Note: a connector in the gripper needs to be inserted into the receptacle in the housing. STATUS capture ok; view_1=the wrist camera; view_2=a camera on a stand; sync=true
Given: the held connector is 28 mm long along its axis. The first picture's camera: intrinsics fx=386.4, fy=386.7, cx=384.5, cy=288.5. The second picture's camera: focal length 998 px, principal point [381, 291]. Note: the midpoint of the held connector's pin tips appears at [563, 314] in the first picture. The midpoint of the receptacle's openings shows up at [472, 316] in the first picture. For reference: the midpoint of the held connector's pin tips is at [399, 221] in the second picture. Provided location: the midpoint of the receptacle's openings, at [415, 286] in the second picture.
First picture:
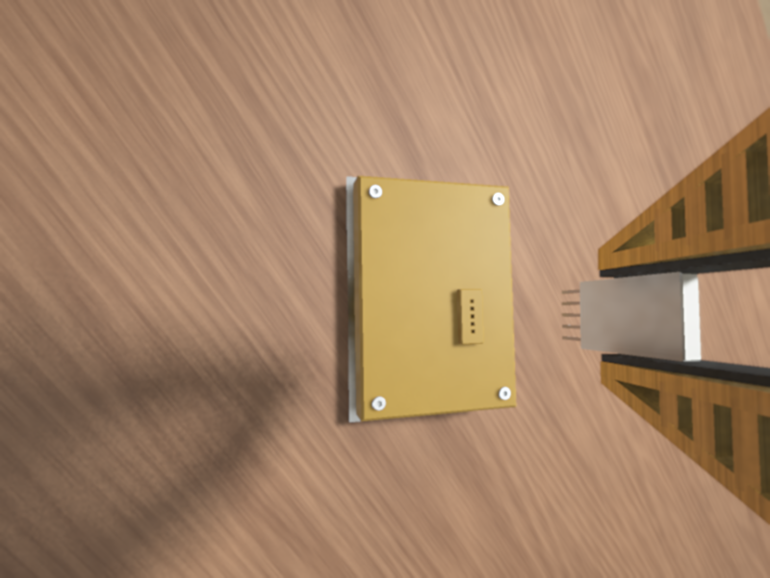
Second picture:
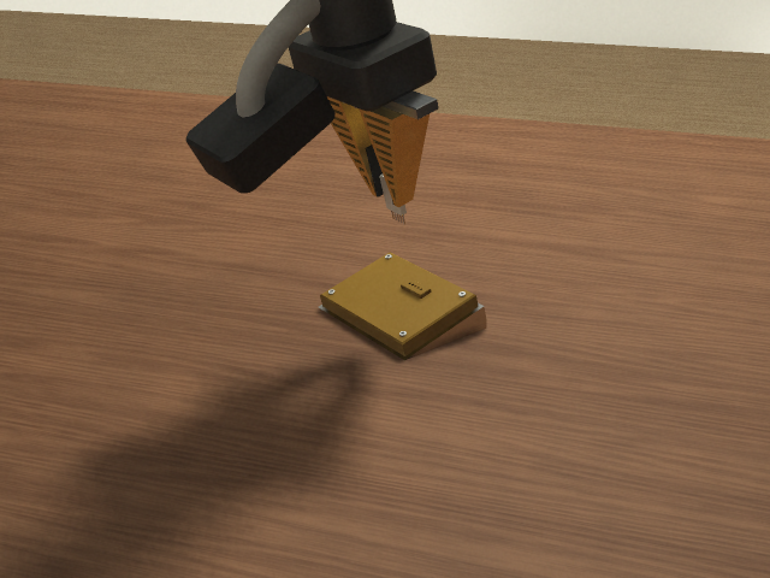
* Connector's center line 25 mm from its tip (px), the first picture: [670, 316]
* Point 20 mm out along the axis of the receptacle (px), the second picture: [408, 257]
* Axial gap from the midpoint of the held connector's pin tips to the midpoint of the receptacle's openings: 44.2 mm
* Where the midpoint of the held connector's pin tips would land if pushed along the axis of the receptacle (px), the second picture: [413, 286]
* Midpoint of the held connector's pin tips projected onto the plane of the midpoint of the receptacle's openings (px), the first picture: [471, 313]

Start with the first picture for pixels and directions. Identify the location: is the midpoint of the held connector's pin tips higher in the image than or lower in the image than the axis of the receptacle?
Higher

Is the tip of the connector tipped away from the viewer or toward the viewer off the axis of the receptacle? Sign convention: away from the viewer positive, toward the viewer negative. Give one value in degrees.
0

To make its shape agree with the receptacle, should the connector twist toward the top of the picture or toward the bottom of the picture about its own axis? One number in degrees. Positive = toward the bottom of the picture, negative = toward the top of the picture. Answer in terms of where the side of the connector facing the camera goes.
2

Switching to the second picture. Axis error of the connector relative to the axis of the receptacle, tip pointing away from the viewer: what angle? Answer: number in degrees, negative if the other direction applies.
0
